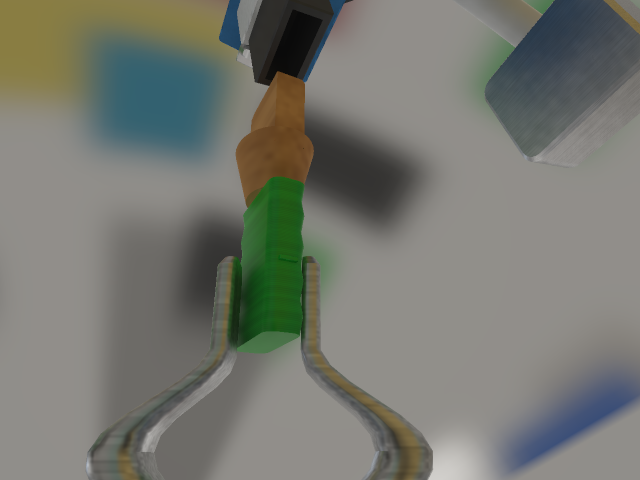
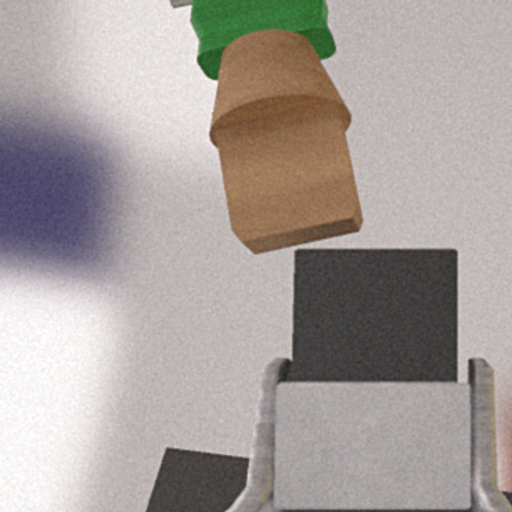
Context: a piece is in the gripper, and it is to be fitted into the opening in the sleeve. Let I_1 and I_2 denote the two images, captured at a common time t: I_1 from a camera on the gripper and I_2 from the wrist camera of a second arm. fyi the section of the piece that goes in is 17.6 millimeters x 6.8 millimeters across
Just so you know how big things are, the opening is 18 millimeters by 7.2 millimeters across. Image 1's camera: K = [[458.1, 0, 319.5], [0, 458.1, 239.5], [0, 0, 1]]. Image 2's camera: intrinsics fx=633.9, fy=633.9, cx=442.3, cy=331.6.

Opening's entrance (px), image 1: (292, 50)
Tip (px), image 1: (277, 97)
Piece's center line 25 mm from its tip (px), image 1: (273, 184)
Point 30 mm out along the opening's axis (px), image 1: (314, 140)
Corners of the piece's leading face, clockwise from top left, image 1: (277, 71), (302, 79), (276, 120), (254, 113)
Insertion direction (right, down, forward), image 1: [-0.18, -0.81, 0.56]
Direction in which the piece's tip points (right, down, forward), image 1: [0.00, -0.90, 0.43]
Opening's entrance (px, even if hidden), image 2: (380, 256)
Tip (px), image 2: (302, 236)
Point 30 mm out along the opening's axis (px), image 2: (382, 56)
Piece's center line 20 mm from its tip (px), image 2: (278, 111)
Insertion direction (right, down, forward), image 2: [0.00, 1.00, -0.10]
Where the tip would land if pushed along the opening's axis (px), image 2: (301, 256)
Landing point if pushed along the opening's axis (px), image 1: (275, 89)
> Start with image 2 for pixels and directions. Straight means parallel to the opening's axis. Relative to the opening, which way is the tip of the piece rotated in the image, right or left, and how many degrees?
Right, 11 degrees
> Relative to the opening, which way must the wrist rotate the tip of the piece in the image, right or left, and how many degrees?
Left, 11 degrees
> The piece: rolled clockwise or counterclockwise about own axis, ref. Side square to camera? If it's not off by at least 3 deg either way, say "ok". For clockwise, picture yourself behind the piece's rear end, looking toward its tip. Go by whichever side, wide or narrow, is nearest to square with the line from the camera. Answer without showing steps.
Clockwise
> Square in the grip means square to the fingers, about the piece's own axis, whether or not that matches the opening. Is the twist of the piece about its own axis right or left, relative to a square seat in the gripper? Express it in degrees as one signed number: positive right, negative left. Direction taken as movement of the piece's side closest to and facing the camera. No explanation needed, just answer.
-26
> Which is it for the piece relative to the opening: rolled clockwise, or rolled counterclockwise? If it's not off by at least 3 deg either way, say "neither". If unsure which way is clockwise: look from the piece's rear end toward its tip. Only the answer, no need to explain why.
neither
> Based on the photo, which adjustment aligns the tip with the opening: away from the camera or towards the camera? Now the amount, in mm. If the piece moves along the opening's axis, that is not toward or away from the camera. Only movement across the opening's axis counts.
1.9 mm towards
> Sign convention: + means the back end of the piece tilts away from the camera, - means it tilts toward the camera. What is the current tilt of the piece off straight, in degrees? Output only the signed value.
+7
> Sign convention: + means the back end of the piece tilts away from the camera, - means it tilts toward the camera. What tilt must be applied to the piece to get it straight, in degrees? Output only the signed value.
-7
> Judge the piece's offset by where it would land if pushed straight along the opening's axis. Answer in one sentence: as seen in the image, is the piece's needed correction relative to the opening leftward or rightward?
Its needed correction is rightward.
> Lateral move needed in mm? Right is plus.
11.0 mm
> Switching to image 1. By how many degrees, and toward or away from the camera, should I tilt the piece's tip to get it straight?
8 degrees, away from the camera.
